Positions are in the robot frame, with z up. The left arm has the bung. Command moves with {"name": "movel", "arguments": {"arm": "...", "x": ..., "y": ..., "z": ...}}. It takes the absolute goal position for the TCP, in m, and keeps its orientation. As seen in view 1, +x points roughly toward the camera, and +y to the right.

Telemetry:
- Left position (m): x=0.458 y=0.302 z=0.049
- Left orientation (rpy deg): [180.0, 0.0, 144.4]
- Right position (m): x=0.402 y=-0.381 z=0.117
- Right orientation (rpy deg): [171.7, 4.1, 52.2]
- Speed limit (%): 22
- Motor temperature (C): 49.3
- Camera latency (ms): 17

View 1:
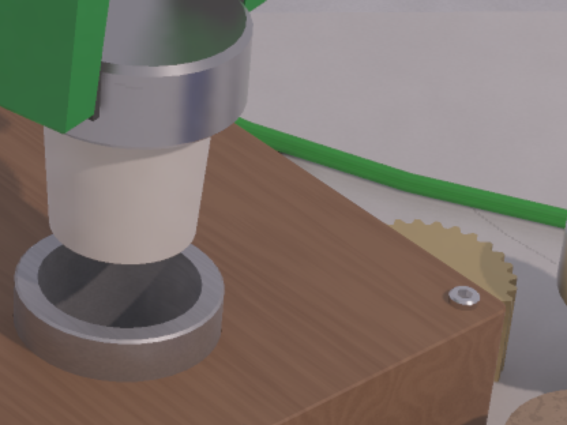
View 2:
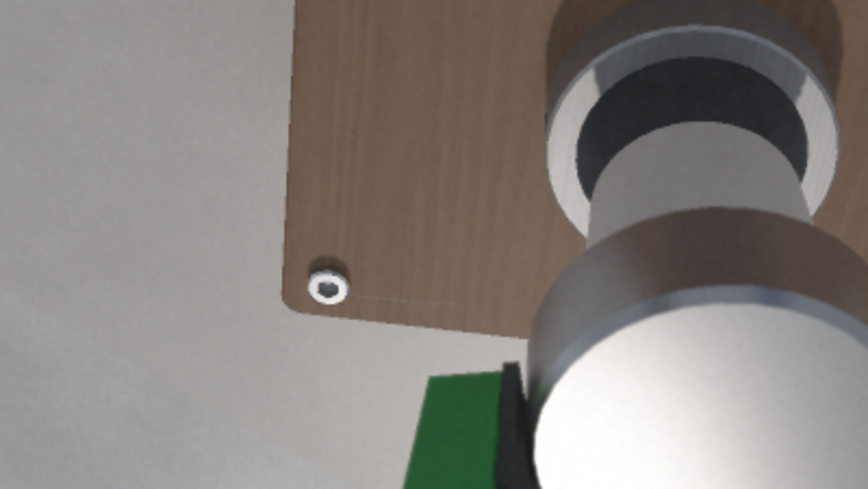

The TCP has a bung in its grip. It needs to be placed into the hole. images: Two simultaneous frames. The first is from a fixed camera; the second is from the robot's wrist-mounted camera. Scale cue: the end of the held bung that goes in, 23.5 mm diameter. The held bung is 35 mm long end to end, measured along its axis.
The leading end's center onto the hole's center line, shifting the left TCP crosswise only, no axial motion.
{"name": "movel", "arguments": {"arm": "left", "x": 0.458, "y": 0.302, "z": 0.049}}

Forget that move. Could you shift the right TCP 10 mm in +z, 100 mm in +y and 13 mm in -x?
{"name": "movel", "arguments": {"arm": "right", "x": 0.389, "y": -0.281, "z": 0.127}}
